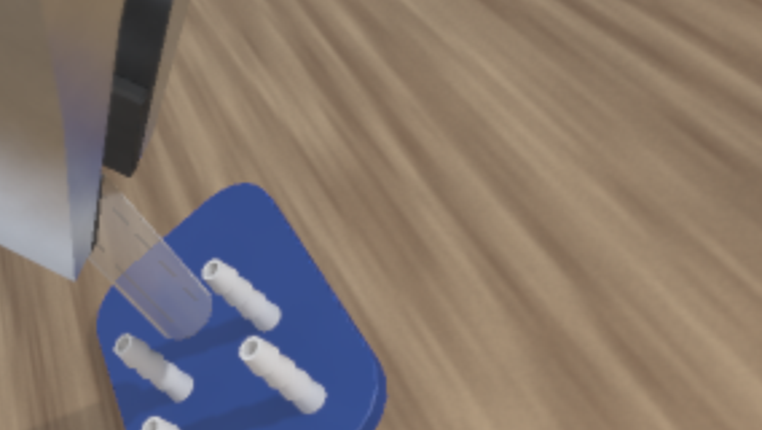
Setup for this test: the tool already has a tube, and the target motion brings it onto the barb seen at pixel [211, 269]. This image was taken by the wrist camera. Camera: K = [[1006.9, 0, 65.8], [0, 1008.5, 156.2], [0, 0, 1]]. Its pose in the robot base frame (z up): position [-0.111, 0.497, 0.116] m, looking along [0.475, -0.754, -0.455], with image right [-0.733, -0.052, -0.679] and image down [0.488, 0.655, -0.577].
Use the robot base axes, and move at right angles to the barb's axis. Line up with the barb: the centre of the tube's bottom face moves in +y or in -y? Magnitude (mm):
-y, 6.9 mm
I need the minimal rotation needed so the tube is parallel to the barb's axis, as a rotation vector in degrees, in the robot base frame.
[7, 12, 0]
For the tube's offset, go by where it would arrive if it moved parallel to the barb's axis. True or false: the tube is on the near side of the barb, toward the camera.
True
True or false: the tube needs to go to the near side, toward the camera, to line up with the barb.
False
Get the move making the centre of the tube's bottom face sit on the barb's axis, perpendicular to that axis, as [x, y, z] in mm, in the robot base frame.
[-4.7, -6.9, 0.0]
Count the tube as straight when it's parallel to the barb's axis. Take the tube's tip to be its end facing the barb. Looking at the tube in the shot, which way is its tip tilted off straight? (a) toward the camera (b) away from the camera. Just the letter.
b
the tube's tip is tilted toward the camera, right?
no
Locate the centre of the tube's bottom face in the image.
(184, 312)
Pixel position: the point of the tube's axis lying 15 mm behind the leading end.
(138, 262)
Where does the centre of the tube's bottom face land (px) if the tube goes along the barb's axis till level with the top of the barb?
(189, 316)
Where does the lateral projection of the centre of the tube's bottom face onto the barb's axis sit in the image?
(206, 265)
